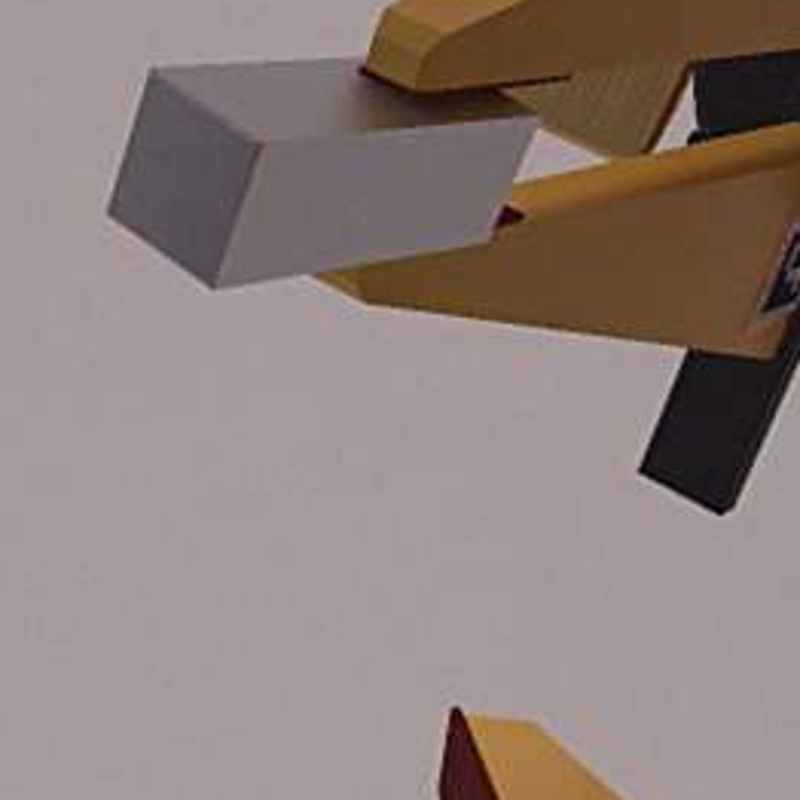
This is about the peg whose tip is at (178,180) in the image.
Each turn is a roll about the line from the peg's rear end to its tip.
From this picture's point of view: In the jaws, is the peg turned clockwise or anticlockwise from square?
Clockwise
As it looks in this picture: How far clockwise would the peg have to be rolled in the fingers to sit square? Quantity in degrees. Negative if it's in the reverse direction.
-5
